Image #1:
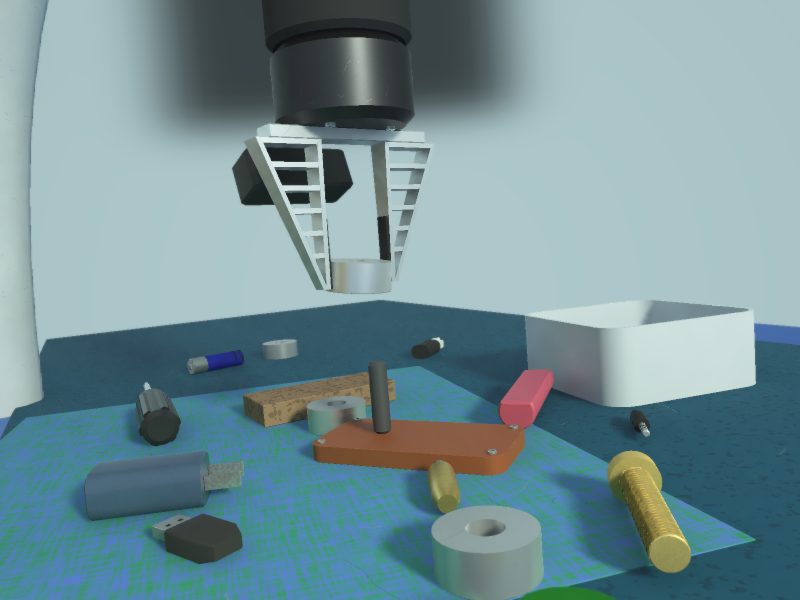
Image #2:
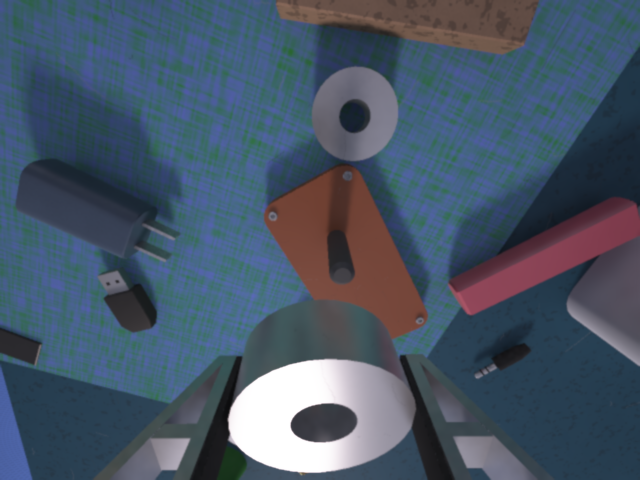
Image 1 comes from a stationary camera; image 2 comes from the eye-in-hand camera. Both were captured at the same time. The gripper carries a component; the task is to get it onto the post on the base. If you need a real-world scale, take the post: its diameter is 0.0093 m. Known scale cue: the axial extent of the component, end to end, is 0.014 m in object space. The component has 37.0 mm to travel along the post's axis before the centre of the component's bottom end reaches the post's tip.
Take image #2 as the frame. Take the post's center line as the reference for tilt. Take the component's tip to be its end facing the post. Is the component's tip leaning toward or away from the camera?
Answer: It's leaning toward the camera.

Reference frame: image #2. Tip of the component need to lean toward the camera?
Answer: No

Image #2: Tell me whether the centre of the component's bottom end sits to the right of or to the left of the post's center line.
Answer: left

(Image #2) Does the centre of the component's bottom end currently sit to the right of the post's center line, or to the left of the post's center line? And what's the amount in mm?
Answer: 8.2 mm left

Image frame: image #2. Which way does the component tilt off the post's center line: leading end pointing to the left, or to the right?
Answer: left
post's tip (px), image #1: [376, 361]
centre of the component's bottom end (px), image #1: [357, 289]
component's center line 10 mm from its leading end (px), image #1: [357, 269]
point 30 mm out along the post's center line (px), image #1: [371, 302]
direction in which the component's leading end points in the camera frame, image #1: [-0.03, 0.99, 0.13]
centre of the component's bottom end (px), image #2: [319, 356]
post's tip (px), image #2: [342, 275]
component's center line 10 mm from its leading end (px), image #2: [322, 400]
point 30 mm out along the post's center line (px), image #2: [351, 334]
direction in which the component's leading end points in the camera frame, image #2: [-0.06, -0.45, 0.89]
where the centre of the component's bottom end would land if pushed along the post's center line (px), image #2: [319, 276]
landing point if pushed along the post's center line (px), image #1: [363, 364]

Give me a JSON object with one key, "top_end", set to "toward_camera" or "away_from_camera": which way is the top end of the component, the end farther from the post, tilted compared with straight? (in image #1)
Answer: {"top_end": "toward_camera"}

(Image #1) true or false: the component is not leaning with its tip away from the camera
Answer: false

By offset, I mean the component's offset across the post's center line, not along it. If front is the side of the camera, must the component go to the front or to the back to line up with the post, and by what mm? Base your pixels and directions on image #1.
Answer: To the back, 4.7 mm.

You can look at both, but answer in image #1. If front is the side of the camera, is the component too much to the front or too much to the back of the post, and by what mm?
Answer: Too much to the front, 4.7 mm.
